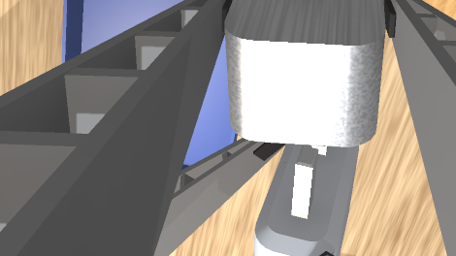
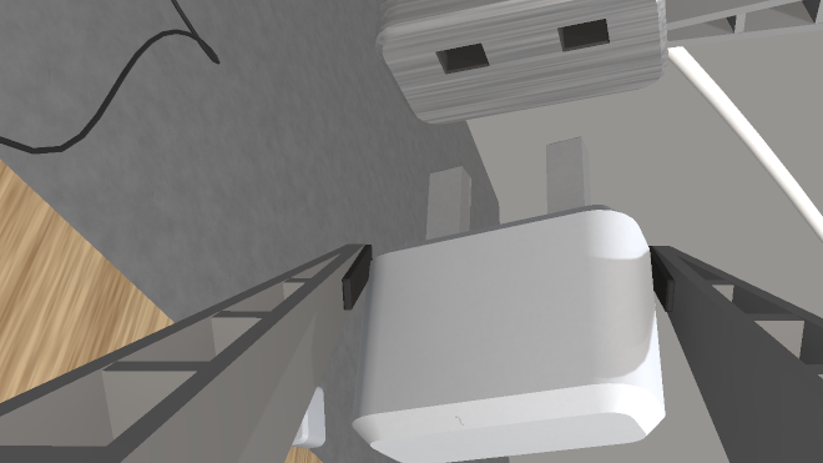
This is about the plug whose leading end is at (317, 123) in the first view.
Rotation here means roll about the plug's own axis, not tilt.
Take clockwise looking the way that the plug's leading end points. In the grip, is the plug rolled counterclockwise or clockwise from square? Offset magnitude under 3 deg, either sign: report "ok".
Counterclockwise
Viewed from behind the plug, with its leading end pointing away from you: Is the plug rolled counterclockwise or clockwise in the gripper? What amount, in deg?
22 deg counterclockwise
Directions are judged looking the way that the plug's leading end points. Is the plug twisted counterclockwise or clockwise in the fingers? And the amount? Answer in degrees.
22 deg counterclockwise
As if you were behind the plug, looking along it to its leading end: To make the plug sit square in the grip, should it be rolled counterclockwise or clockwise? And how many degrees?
22 deg clockwise
